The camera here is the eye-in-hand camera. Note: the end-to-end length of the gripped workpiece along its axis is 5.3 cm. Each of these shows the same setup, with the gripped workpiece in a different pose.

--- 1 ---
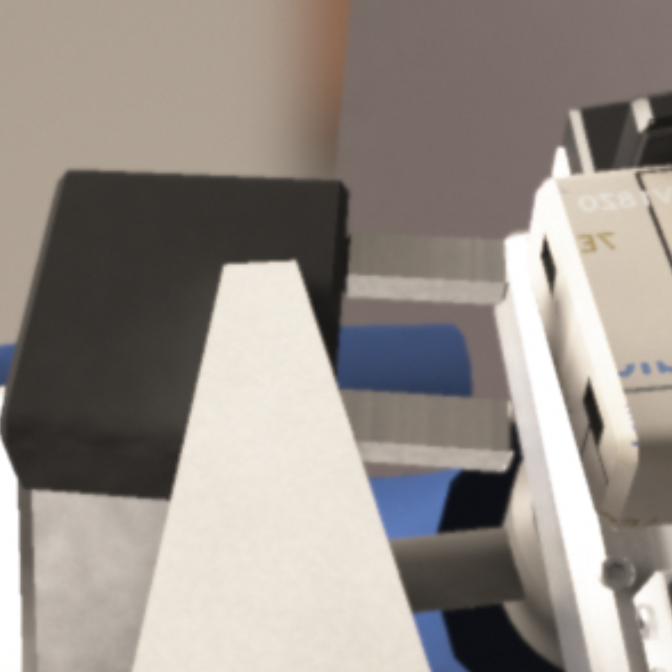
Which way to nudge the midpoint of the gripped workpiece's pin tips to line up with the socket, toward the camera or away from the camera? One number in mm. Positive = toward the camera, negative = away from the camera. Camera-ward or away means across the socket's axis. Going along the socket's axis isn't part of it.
-2.5
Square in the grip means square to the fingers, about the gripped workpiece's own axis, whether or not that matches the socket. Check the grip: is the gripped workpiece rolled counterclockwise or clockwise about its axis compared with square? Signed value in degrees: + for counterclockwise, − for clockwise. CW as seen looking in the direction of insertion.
0
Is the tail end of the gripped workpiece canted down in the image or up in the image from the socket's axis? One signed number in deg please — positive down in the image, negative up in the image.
-9
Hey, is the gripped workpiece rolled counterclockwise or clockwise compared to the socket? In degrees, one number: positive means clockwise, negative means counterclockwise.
4
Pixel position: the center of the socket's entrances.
(569, 334)
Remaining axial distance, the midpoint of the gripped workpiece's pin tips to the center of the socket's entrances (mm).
7.3 mm

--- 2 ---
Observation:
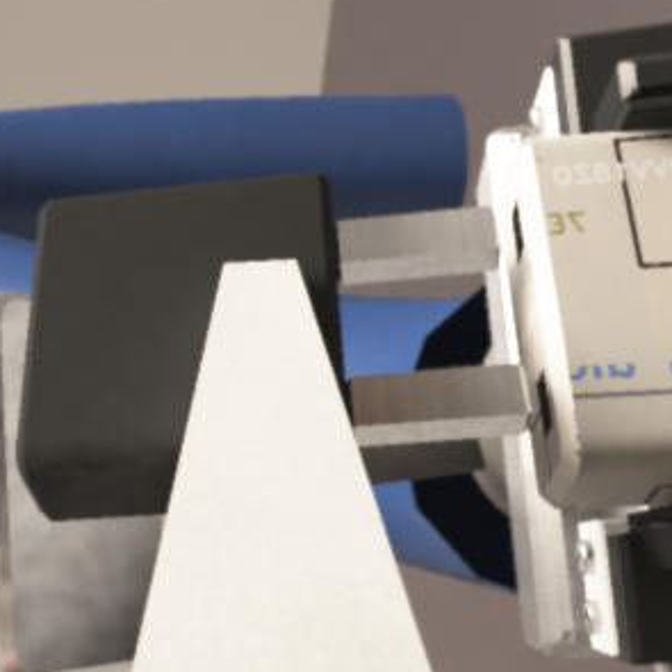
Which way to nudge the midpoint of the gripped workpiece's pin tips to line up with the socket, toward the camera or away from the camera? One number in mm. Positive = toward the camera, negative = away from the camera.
-3.3
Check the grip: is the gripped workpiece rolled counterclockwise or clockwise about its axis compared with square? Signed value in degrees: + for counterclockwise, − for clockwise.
0
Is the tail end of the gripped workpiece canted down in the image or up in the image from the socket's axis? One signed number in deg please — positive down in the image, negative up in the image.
2
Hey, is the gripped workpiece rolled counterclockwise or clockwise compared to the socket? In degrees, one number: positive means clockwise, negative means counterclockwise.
-9
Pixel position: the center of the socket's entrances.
(530, 314)
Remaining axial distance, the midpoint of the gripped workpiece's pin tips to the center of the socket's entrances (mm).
2.7 mm

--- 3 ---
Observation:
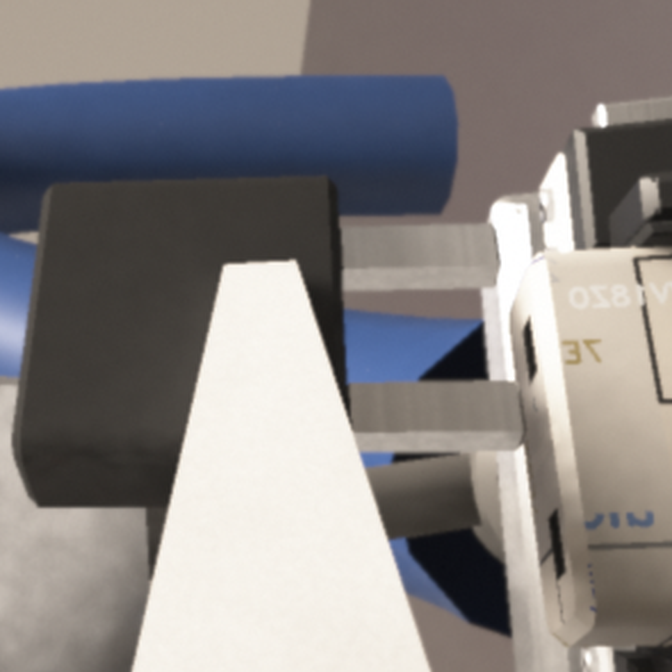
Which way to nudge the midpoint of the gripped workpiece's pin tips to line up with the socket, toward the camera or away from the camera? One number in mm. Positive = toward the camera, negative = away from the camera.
4.7
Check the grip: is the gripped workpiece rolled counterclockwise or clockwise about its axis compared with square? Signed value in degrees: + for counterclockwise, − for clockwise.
0
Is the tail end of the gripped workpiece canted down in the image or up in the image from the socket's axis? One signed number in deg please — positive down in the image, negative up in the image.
-2
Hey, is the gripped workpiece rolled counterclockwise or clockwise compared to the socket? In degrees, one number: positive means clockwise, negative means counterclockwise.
-12
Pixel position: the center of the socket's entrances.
(543, 444)
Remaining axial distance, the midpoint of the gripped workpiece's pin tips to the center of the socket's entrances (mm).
2.1 mm
